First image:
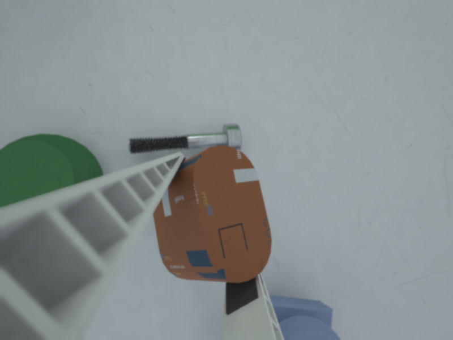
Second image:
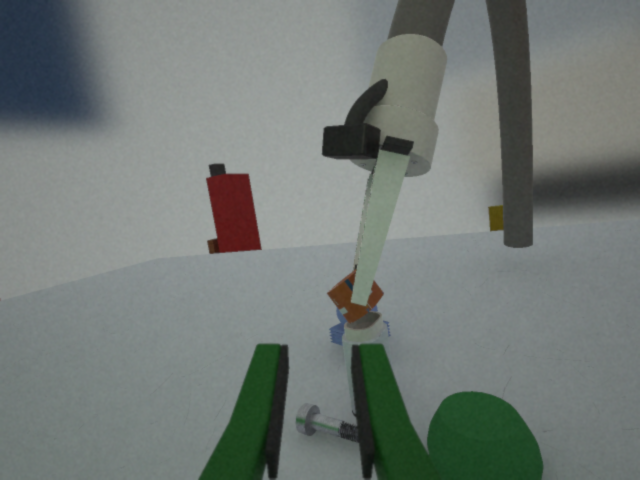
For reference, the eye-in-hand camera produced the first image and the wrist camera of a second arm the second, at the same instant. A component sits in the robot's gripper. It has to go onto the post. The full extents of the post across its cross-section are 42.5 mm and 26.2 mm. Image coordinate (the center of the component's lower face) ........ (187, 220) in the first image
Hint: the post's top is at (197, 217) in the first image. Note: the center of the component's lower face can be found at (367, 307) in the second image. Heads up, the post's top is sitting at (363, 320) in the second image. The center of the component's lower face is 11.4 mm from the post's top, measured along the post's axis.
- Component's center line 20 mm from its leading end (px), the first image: (216, 214)
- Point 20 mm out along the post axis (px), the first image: (200, 219)
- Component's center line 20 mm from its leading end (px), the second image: (352, 288)
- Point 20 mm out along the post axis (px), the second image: (360, 298)
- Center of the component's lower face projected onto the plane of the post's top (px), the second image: (368, 320)
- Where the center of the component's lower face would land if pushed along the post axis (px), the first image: (186, 219)
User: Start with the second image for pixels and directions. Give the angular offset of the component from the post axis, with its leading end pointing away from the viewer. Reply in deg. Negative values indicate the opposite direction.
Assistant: -10
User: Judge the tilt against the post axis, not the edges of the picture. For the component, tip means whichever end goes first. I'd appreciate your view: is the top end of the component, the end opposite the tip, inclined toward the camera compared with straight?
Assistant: No
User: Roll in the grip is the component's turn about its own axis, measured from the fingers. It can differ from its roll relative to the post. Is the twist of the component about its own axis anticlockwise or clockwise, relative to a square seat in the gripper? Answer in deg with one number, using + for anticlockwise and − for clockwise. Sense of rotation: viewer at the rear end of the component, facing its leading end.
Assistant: -31
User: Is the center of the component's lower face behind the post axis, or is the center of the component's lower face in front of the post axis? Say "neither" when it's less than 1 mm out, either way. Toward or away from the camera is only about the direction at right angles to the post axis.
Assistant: In front
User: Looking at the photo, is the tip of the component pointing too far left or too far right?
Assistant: It's pointing too far right.
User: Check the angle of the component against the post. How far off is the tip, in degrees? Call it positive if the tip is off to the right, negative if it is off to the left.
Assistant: +30°
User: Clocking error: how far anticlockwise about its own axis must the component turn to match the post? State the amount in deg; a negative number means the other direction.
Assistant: -3
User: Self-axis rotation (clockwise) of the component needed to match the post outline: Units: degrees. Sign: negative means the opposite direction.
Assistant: 3
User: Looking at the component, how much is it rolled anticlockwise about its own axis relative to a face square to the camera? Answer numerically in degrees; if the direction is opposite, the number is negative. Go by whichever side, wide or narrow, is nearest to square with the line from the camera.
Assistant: -31
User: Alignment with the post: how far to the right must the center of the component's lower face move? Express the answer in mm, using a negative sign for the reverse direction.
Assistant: -4.5
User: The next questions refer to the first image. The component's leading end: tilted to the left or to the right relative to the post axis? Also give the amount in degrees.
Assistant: 30 degrees left
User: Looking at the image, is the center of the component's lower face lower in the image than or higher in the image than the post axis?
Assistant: Lower
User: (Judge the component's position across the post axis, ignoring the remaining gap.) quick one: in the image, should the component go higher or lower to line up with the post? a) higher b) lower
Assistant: a
